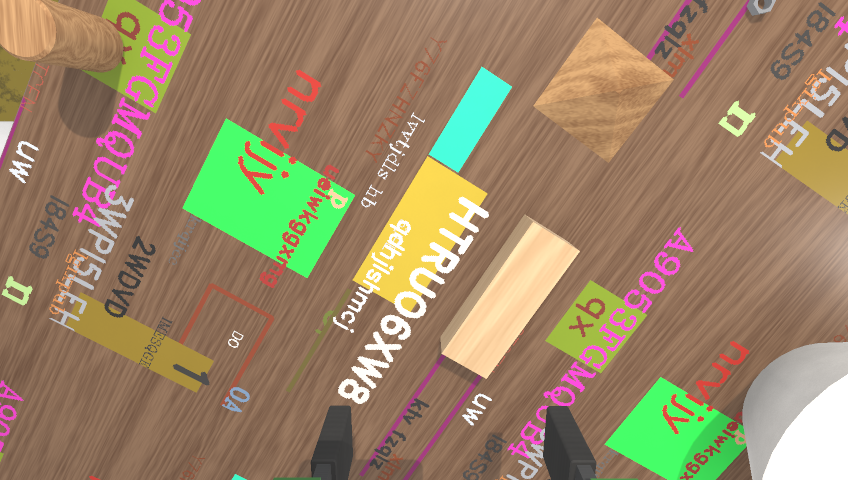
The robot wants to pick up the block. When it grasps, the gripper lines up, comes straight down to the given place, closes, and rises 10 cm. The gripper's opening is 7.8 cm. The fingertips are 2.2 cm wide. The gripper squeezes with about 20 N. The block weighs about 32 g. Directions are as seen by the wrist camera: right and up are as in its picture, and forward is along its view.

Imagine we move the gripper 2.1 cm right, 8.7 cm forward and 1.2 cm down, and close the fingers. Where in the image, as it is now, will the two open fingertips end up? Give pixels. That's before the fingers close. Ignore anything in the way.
(409, 389) and (539, 389)

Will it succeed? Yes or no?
No
